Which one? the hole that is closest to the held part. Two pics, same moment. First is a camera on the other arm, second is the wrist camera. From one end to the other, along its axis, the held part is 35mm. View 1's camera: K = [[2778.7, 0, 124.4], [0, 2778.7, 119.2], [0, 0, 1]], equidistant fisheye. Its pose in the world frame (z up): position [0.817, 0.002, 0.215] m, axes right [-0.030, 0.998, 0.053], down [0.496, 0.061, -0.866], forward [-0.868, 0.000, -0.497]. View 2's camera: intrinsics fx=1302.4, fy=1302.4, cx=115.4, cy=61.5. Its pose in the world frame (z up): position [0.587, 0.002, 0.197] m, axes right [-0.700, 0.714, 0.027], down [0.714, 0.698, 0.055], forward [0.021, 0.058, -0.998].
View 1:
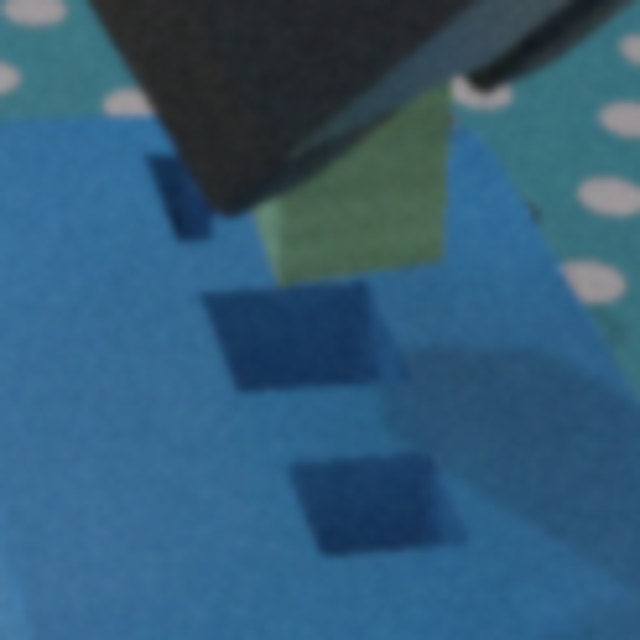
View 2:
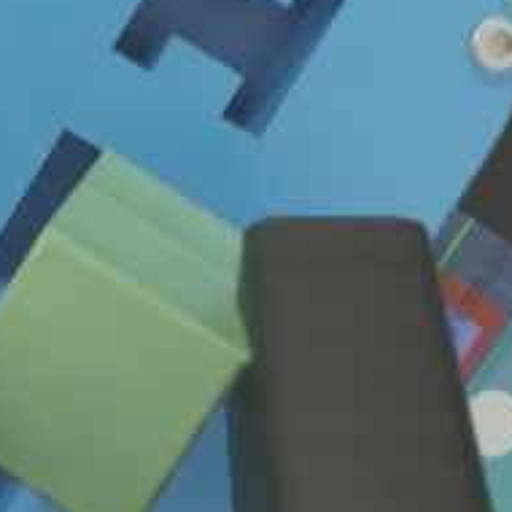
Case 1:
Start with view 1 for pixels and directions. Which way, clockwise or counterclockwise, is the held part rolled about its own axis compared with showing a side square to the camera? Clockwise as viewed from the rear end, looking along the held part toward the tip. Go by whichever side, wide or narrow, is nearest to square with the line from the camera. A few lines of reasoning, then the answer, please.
Across its tip, its midline runs from (265, 237) to (414, 216)
Square to the camera, that would run from (263, 225) to (417, 228)
So it's rolled about 15° counterclockwise
So: counterclockwise
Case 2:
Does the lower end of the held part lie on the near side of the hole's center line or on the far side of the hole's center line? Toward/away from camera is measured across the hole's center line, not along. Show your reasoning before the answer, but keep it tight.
Tip at (340, 226), hole at (304, 335)
Gap along the axis ≈ 10.3 mm
Pushed straight in, it lands at (330, 320)
Its miss has a component of 18.1 px to the far side
Scale that way ≈ 5.97 px/mm
Offset = 18.1 / 5.97 = 3.0 mm
So: far side
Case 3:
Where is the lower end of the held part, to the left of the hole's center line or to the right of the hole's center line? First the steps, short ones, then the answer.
Tip at (340, 226), hole at (304, 335)
Gap along the axis ≈ 10.3 mm
Pushed straight in, it lands at (330, 320)
Its miss has a component of 24.1 px right
Scale that way ≈ 10.76 px/mm
Offset = 24.1 / 10.76 = 2.2 mm
So: right
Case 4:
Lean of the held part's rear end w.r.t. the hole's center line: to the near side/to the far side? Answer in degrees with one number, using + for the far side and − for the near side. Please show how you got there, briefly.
Tip at (340, 226)
10 mm back along its center line: (342, 139)
If it were straight, that would be at (350, 132)
The difference has a component of 6.6 px to the near side
At about 5.55 px/mm, that's 6.6 / 5.55 = 1.2 mm
Its rear end leans asin(1.2 / 10) = 7° that way, so its tip points to the far side
So: -7
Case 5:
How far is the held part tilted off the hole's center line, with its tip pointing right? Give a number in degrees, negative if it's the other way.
4
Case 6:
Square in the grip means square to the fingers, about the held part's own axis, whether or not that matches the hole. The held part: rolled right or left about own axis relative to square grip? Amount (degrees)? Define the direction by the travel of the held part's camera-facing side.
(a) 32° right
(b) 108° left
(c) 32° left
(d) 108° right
c
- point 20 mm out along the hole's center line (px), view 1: (323, 149)
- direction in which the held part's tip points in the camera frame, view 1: [0.03, 0.81, 0.59]
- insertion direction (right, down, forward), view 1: [-0.05, 0.87, 0.50]
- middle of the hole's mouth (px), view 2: (92, 244)
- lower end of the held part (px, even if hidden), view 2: (135, 263)
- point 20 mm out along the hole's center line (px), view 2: (95, 291)
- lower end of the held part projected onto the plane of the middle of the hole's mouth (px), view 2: (131, 241)
